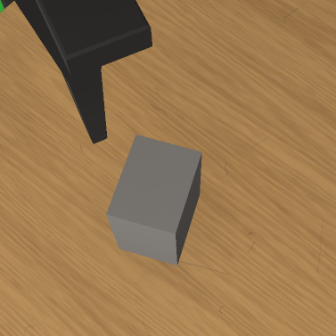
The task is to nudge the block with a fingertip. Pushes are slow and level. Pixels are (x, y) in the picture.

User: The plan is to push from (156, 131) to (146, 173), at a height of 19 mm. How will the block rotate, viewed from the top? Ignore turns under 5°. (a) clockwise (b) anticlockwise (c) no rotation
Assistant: b
